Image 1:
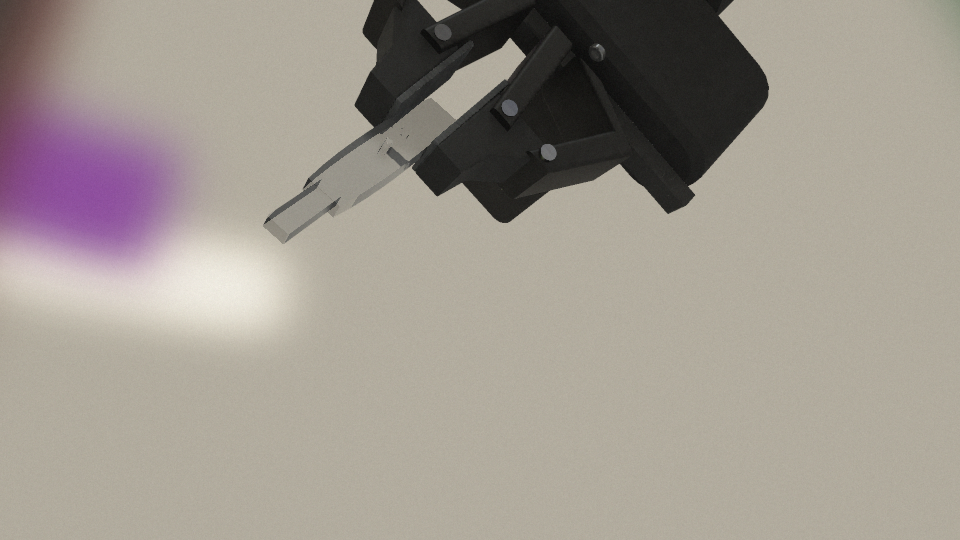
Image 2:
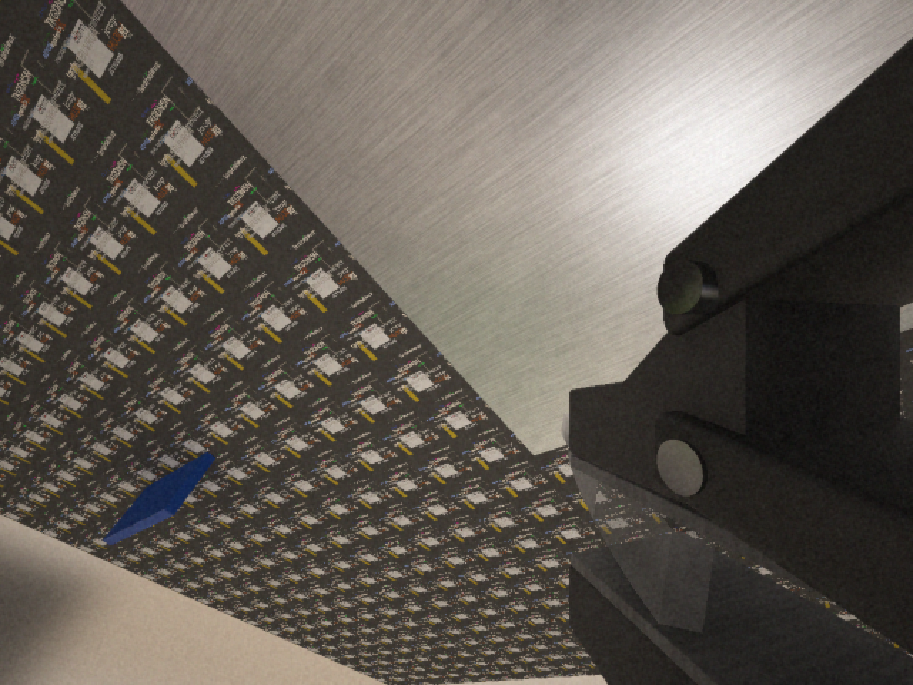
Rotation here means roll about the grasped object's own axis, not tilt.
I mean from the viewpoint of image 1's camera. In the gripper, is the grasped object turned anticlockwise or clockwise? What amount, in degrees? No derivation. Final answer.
7.8 degrees anticlockwise
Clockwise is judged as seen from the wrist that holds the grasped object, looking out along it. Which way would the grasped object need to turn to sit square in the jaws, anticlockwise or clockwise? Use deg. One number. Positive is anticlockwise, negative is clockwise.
7.8
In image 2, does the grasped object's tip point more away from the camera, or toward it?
away
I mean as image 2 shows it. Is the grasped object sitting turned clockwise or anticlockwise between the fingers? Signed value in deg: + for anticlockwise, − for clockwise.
-7.8
